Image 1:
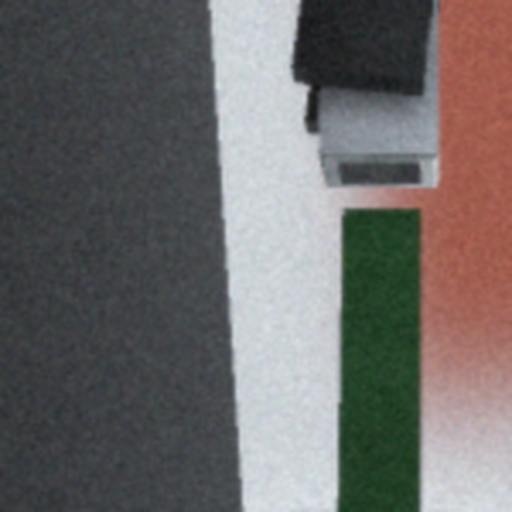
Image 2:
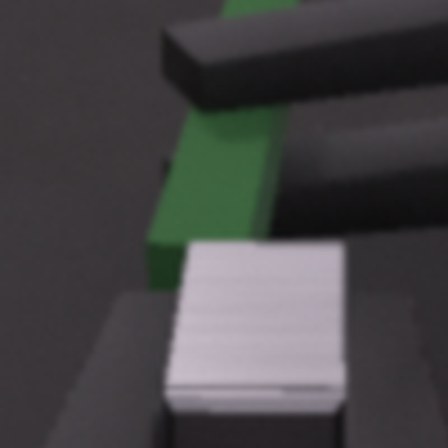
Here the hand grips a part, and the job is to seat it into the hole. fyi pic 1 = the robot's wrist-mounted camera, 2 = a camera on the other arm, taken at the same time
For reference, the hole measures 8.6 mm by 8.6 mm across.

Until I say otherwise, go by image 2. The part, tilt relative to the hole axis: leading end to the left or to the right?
Left
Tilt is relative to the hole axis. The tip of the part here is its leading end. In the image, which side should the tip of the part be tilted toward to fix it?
Right
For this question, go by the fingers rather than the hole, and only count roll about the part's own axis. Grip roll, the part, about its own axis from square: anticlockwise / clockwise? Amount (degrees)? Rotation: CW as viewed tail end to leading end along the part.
0°
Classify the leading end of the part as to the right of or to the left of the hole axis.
Left
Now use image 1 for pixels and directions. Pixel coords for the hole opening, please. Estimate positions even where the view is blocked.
[379, 173]
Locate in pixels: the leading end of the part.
[382, 219]
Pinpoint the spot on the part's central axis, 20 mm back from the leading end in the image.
[381, 405]
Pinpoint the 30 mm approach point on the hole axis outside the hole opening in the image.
[375, 465]
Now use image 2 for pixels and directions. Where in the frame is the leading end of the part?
[196, 292]
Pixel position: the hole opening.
[266, 313]
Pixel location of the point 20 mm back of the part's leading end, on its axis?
[220, 200]
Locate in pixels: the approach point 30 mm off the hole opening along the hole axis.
[275, 178]
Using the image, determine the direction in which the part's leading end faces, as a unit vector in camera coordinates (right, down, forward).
[-0.07, 0.13, -0.99]
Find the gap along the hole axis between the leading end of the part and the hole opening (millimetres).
3.5
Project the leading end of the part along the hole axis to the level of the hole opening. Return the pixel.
[194, 310]
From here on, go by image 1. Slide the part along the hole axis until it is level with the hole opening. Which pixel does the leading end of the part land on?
[383, 188]
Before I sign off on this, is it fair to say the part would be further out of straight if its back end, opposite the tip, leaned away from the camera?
No
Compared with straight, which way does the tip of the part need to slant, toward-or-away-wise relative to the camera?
Toward the camera
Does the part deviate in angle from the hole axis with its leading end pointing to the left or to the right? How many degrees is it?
0°
